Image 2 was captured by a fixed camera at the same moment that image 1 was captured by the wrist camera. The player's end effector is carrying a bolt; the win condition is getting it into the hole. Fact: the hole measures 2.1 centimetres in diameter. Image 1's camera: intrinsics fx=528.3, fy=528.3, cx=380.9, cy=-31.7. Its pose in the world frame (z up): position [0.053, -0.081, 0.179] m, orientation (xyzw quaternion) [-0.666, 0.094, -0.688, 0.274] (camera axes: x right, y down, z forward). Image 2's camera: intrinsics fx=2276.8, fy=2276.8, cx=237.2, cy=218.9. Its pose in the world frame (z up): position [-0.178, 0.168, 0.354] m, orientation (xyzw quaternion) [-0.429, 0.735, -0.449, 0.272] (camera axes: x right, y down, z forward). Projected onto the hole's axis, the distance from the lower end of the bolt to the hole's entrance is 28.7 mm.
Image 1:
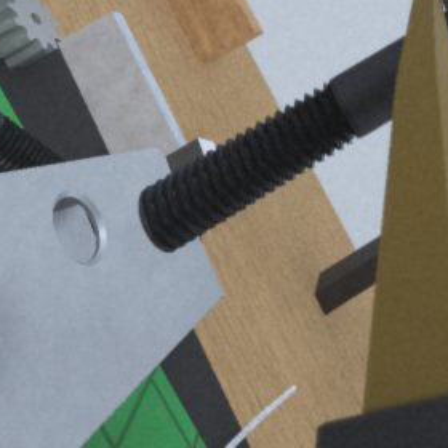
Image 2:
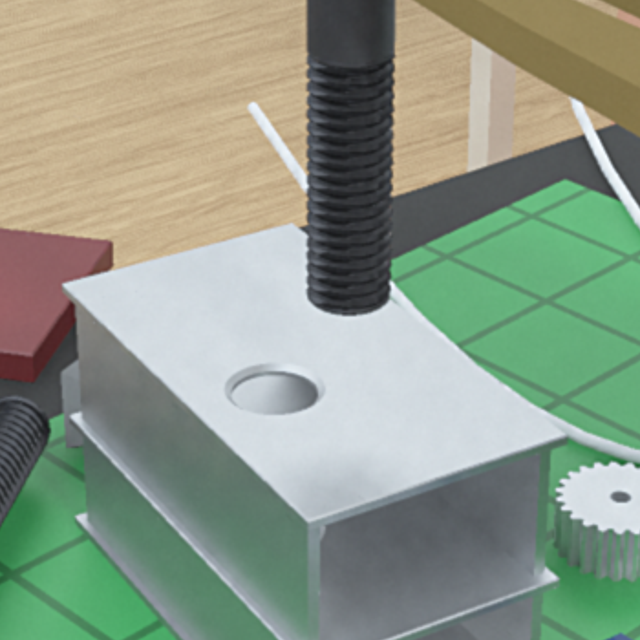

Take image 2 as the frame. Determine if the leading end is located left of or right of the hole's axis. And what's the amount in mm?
Right, 17 mm

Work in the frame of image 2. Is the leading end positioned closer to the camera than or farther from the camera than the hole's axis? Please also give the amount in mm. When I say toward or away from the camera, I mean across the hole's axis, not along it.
Closer, 7 mm

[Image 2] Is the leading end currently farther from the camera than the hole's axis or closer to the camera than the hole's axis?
Closer

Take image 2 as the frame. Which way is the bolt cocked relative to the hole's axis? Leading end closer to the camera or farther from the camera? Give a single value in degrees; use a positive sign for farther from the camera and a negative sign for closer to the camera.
0

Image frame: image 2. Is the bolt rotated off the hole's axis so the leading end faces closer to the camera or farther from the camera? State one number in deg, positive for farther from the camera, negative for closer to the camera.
0

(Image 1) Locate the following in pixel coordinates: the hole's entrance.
[81, 226]

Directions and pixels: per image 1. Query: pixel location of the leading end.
[157, 220]

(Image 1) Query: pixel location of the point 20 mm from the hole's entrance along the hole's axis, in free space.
[139, 191]

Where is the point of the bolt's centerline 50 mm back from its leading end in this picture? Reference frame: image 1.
[312, 128]

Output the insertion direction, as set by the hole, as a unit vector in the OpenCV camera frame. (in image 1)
[-0.86, 0.49, -0.10]

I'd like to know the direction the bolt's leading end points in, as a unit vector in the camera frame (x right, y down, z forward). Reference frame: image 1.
[-0.86, 0.49, -0.10]

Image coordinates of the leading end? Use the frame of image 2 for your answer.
[348, 297]

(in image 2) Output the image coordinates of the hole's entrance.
[274, 388]

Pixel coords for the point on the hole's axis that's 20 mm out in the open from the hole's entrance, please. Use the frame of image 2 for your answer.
[274, 315]

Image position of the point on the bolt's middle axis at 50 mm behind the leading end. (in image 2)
[350, 96]

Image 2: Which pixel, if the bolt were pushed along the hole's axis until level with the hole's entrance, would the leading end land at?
[347, 404]

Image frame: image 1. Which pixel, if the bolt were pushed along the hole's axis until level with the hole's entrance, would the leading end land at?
[64, 276]
